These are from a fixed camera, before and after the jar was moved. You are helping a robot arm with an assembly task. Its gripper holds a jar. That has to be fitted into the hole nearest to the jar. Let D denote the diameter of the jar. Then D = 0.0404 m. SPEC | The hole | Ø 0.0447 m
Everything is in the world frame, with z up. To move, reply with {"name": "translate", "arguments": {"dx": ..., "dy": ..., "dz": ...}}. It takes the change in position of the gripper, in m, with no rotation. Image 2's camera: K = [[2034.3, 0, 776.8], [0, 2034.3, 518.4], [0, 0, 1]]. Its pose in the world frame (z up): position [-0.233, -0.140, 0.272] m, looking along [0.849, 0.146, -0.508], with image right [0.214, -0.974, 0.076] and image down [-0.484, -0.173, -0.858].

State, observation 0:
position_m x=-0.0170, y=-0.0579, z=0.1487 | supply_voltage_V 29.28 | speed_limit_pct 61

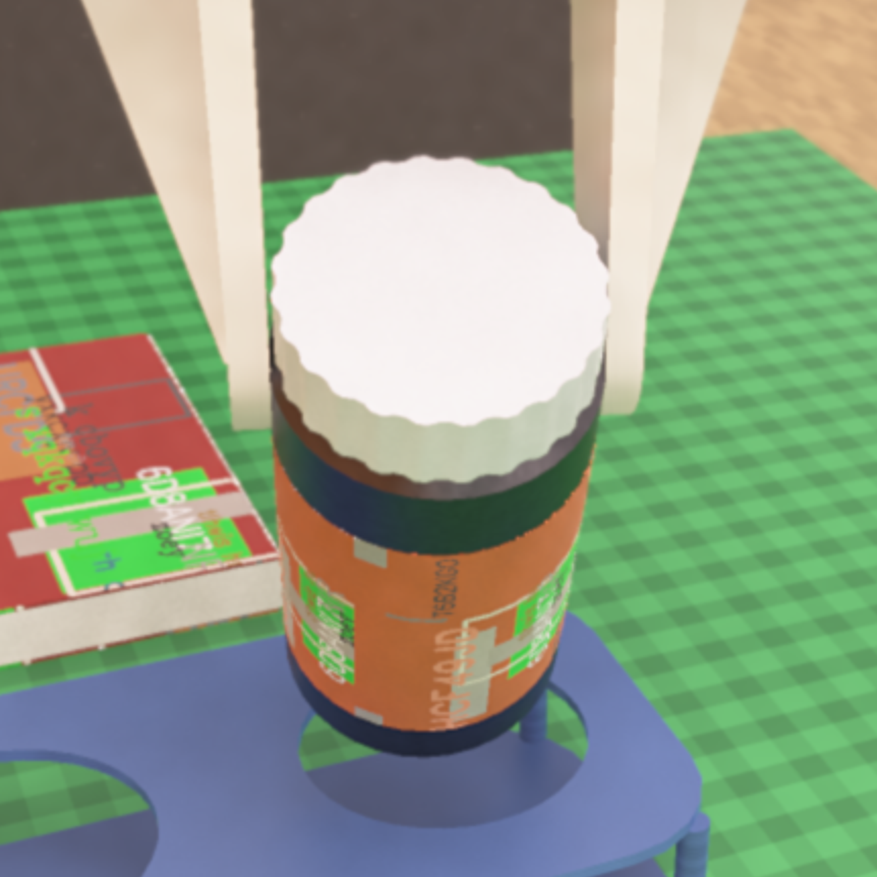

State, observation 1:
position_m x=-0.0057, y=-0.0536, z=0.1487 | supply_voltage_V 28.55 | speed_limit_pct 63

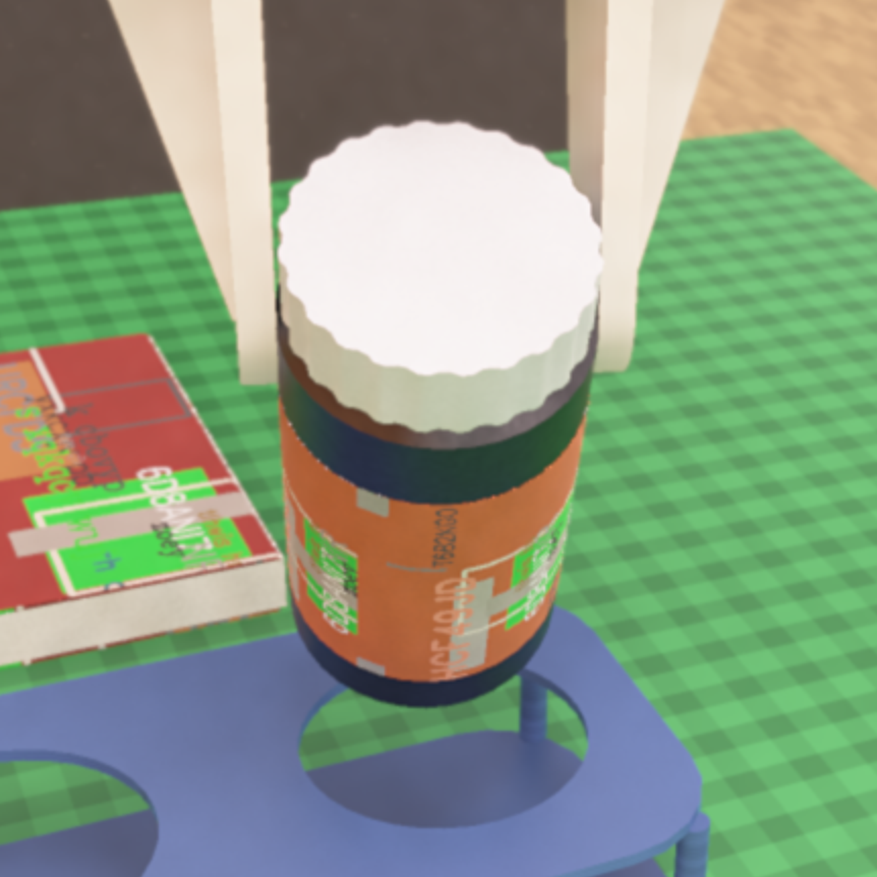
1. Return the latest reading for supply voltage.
28.55 V
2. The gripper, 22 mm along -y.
{"name": "translate", "arguments": {"dx": 0.0000, "dy": -0.0220, "dz": 0.0000}}
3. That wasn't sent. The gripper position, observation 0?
x=-0.0170, y=-0.0579, z=0.1487
